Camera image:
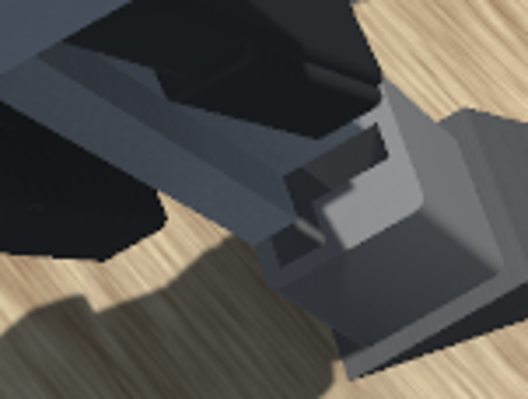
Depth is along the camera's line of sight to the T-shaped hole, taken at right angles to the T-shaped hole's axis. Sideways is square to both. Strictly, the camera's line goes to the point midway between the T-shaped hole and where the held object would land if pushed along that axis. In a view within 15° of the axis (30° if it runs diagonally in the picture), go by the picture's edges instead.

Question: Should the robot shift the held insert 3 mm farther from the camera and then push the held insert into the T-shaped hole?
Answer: No. Swing the held insert's rear end 3° farther from the camera, pivoting on its tip. Then make that move, and push it straight in.

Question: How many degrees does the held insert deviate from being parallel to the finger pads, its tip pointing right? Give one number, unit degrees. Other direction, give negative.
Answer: 0
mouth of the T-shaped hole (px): (322, 174)
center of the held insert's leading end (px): (295, 147)
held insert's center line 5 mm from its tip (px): (275, 133)
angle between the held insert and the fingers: 14°
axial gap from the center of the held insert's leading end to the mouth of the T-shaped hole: 11 mm
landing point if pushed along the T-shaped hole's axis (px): (339, 181)
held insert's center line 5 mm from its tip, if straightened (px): (274, 131)
